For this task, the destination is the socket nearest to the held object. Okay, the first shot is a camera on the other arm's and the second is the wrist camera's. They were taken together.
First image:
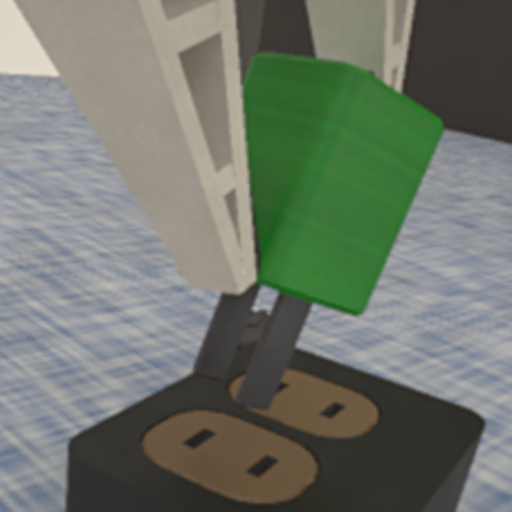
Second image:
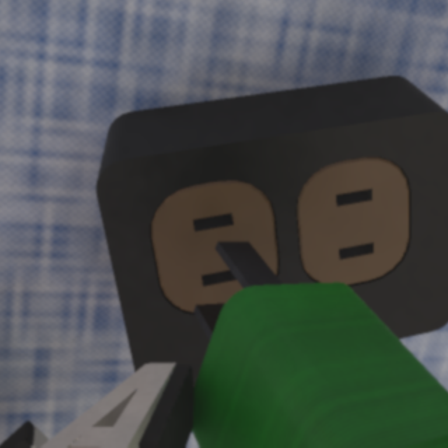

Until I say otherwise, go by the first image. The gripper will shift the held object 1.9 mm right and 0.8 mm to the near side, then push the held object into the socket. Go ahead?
Not yet. Tilt the held object's rear end 13 degrees left and 14 degrees to the near side, pivoting on its tip. Roll it 25 degrees counterclockwise, as seen from its rear end. Then make that move, and push it straight in.
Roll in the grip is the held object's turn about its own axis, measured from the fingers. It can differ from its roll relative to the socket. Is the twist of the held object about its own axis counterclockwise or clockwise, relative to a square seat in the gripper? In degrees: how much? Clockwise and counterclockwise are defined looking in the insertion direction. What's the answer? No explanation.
Clockwise, 28 degrees
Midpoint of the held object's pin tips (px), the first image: (228, 391)
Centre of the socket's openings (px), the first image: (230, 451)
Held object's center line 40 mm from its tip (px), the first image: (325, 149)
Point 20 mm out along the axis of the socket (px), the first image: (248, 343)
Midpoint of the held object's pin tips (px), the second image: (220, 275)
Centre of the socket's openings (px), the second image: (217, 250)
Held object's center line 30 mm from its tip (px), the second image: (308, 404)
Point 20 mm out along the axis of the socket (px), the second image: (227, 319)
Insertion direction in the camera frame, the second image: [-0.22, -0.33, 0.92]
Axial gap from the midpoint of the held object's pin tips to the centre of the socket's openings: 10.8 mm
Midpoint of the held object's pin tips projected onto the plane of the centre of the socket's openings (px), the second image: (215, 241)
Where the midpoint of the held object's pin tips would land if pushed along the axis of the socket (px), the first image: (219, 447)
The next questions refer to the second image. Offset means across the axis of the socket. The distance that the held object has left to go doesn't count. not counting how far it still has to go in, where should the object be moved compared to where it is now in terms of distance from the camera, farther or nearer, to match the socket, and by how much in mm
farther, 2.1 mm
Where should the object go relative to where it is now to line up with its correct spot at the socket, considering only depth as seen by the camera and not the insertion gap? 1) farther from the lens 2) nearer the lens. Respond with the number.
1
